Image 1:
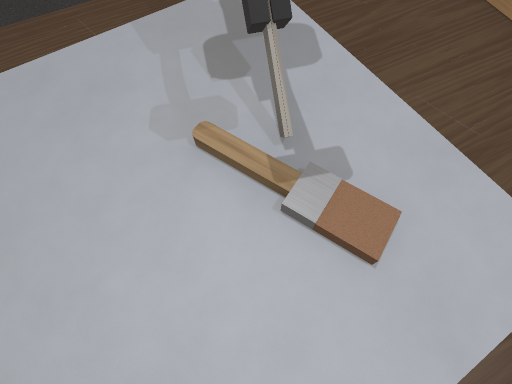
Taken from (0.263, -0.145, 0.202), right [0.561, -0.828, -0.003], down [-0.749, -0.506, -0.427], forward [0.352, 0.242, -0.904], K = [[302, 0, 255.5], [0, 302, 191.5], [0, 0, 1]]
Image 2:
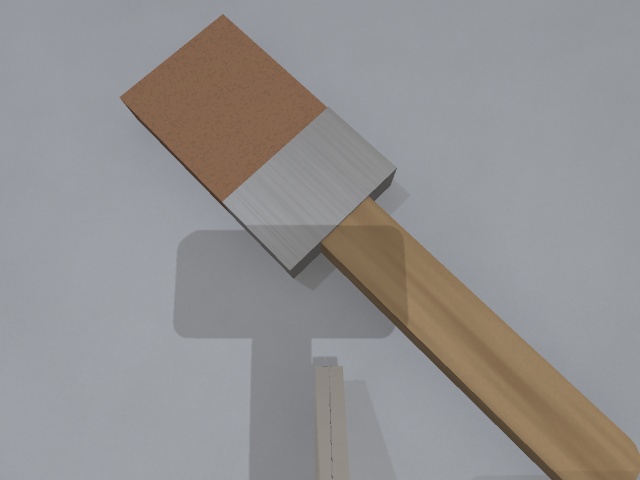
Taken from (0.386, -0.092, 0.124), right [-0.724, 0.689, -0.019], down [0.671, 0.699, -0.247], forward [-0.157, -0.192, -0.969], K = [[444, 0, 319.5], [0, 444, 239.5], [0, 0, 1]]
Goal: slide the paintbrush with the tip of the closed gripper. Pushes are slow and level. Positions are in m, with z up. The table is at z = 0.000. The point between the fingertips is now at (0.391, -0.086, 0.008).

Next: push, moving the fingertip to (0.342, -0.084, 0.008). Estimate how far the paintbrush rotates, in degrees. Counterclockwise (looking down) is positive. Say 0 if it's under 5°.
21
